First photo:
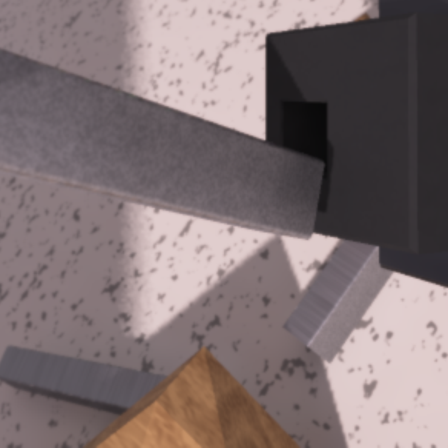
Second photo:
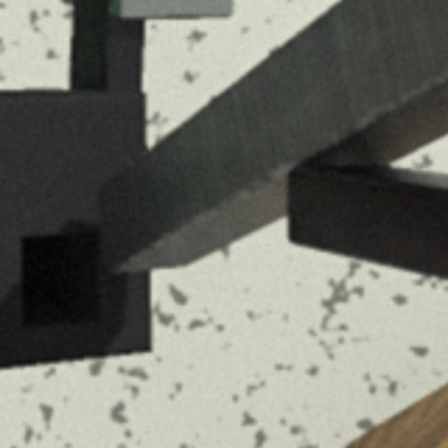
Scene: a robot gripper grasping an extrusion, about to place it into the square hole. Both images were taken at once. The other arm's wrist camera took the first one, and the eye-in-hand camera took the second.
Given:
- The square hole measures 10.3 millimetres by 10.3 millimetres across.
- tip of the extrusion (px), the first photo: (286, 195)
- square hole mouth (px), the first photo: (302, 139)
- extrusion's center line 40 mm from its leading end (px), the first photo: (33, 124)
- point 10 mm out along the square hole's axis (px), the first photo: (241, 139)
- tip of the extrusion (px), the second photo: (142, 226)
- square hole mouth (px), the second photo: (61, 279)
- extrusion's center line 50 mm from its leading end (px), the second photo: (308, 122)
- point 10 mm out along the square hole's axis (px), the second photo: (104, 290)
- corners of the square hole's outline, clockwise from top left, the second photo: (21, 238), (98, 232), (100, 319), (23, 327)
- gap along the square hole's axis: 7.2 mm
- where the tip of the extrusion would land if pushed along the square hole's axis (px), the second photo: (110, 220)
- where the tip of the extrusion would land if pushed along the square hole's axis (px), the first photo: (331, 193)
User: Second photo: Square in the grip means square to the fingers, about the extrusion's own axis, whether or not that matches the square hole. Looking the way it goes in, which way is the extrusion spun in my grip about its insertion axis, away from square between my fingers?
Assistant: Counterclockwise
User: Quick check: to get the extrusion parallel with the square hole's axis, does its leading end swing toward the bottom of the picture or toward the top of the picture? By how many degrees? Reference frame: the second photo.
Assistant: up, 12.5 degrees
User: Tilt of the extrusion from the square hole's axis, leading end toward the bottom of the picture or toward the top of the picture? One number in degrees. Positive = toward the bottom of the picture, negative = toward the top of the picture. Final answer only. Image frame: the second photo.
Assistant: +12.5
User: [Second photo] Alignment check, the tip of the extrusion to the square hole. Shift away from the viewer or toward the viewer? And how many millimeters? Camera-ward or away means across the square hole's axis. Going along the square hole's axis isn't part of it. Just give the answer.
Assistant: toward, 4.9 mm
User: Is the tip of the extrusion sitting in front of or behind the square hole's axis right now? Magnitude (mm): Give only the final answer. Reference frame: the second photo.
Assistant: behind, 4.9 mm
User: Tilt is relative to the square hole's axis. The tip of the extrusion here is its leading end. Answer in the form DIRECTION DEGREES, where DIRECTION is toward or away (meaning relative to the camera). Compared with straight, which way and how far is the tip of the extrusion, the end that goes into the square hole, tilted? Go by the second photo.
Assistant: away 17.8
